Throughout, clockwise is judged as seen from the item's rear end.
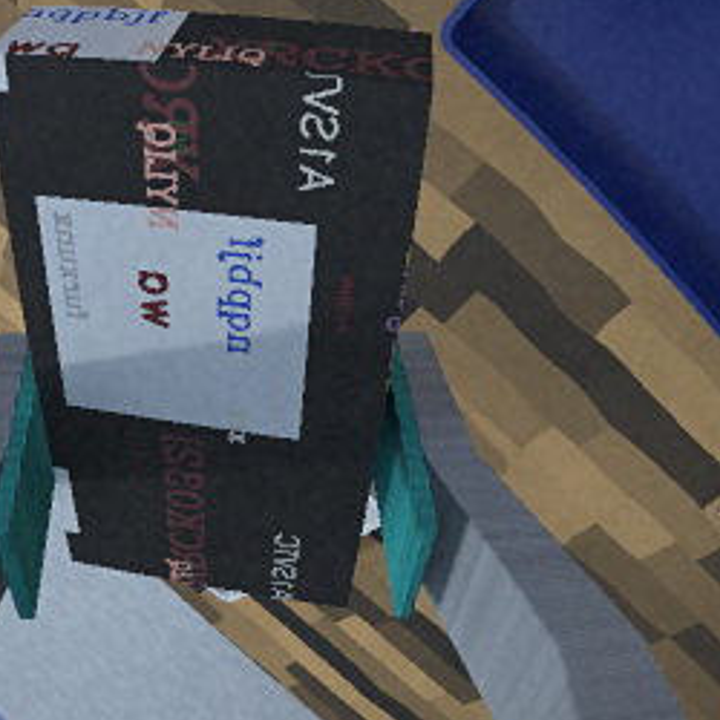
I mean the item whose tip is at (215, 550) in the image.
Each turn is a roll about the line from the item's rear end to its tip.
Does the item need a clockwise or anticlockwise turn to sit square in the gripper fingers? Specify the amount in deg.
anticlockwise, 12°

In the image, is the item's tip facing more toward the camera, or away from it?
away
